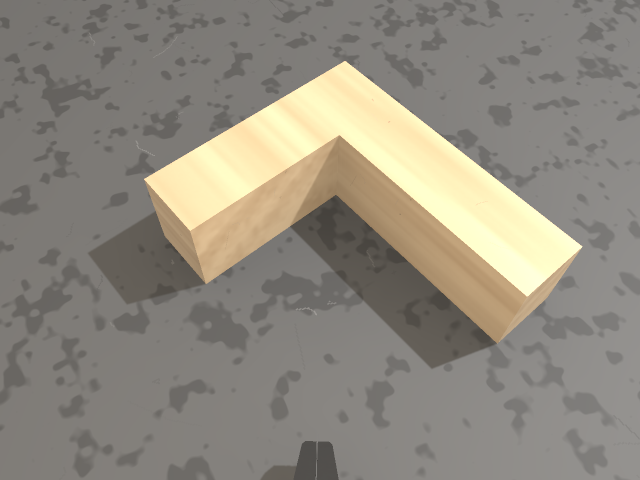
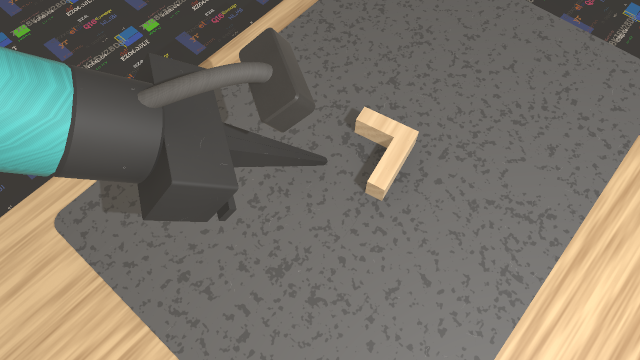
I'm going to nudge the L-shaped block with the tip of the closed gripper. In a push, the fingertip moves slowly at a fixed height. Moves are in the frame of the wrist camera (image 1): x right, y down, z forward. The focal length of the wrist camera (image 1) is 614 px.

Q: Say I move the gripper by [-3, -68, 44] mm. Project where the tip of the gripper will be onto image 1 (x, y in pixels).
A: [306, 143]

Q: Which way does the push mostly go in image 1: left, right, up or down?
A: up

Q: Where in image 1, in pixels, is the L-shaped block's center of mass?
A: [356, 191]

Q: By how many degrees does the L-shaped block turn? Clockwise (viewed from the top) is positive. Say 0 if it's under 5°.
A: 24

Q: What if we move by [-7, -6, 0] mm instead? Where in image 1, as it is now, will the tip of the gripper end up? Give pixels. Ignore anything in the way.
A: [278, 421]
